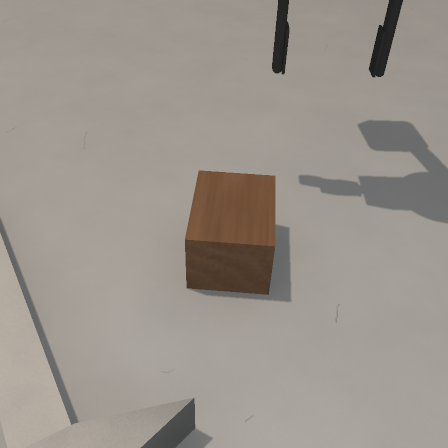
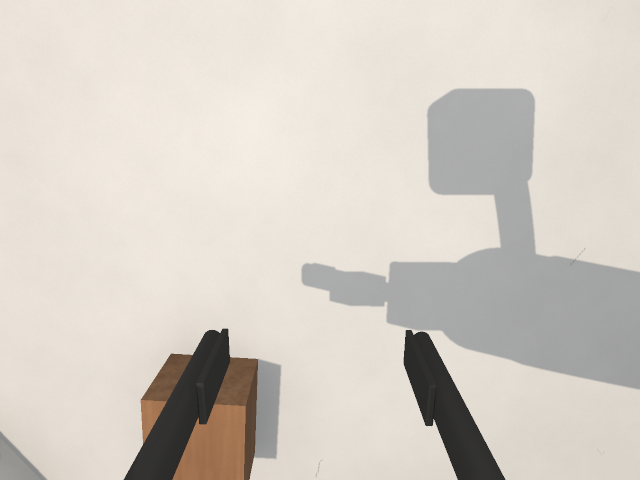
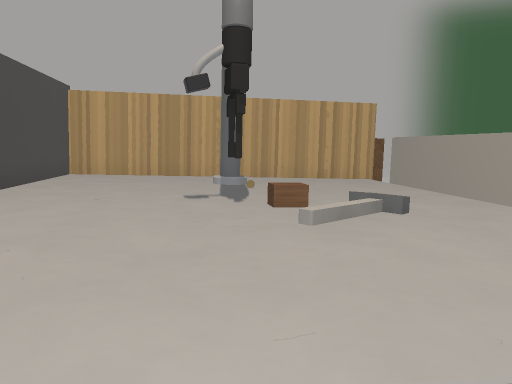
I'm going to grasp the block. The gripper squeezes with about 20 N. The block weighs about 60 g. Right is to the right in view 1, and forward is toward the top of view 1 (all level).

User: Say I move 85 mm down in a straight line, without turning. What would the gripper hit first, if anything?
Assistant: The table
